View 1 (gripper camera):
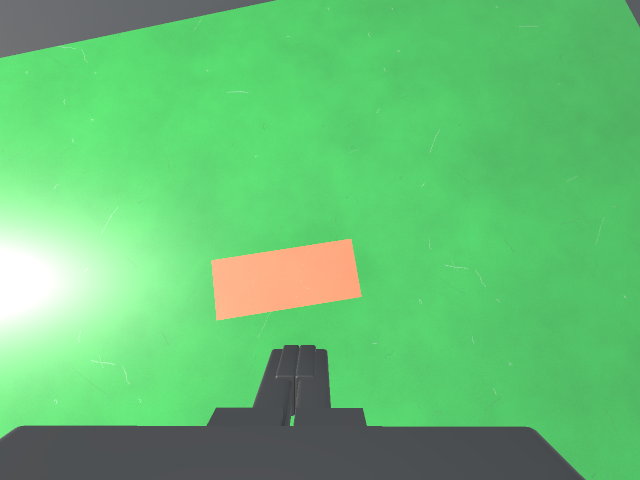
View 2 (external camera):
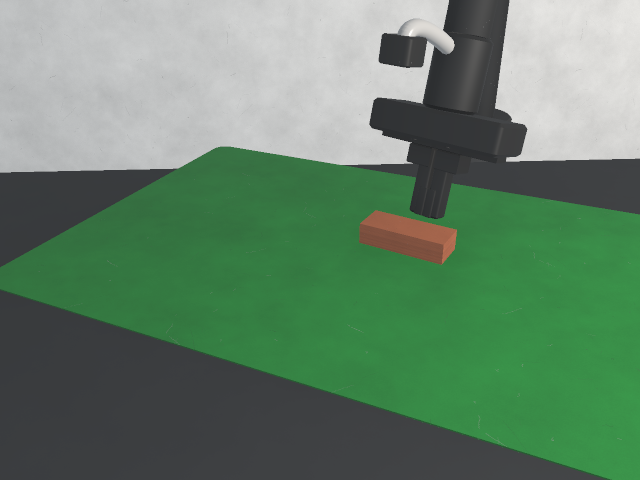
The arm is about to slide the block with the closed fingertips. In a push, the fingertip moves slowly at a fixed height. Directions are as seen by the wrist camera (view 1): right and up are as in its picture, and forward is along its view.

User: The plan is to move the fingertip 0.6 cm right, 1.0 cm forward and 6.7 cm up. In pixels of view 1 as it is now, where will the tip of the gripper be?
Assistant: (310, 240)

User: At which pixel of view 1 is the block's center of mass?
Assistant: (287, 278)

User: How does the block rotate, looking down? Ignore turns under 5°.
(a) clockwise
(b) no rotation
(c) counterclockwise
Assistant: c

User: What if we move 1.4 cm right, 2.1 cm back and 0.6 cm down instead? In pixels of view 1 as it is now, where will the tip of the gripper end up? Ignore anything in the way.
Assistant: (324, 395)

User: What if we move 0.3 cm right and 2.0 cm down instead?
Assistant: (305, 397)

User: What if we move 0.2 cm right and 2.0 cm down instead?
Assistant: (303, 398)
